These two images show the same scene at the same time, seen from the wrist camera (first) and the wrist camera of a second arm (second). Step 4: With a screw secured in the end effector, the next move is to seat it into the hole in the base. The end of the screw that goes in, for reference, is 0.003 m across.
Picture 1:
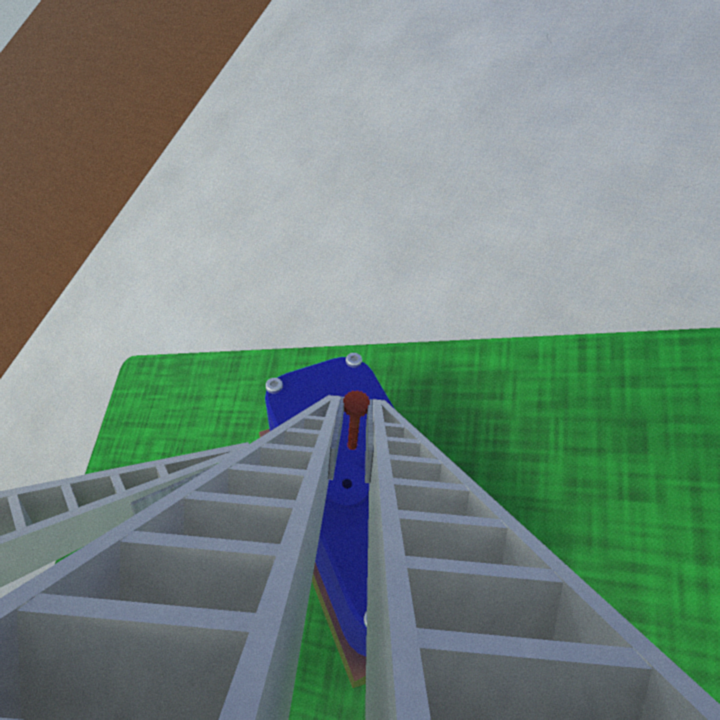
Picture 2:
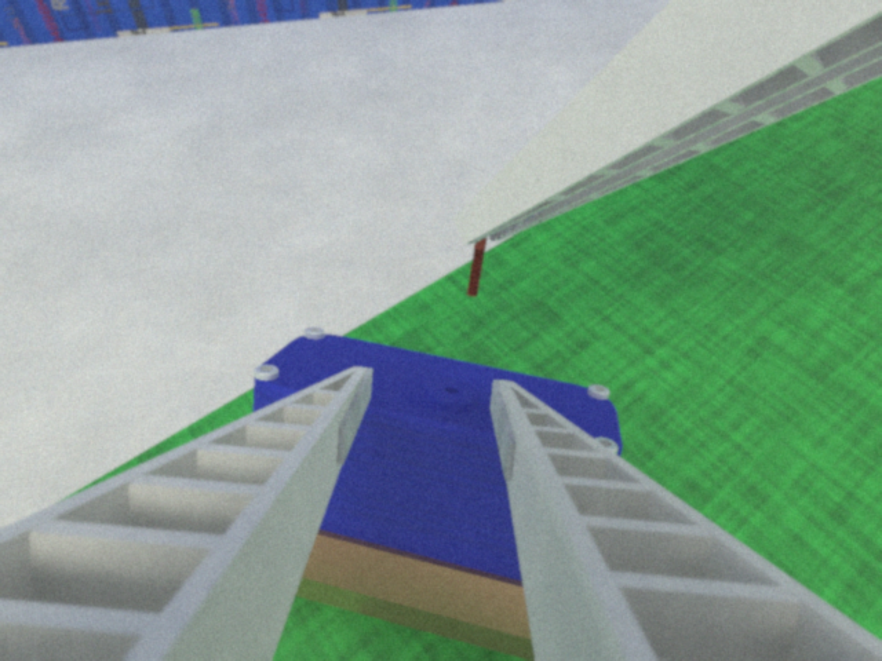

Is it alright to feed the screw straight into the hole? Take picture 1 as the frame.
No. Shift the screw 0.5 mm to the left and 1.3 mm further from the camera. Then guide it straight in.
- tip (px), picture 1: [352, 445]
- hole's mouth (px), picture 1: [347, 483]
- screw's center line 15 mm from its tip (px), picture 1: [354, 418]
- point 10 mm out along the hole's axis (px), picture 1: [348, 469]
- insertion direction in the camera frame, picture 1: [-0.06, 0.63, 0.78]
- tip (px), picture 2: [472, 294]
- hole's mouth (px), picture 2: [451, 389]
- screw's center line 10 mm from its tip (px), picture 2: [478, 257]
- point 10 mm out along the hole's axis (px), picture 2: [456, 356]
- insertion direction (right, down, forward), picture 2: [-0.14, 0.93, 0.34]
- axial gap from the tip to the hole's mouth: 27.8 mm
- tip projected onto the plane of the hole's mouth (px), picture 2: [456, 391]
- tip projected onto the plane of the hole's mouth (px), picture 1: [348, 487]
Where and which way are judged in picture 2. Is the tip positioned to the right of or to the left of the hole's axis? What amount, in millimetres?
1.3 mm right
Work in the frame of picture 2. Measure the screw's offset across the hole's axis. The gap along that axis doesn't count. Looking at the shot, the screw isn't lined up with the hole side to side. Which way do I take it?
Left
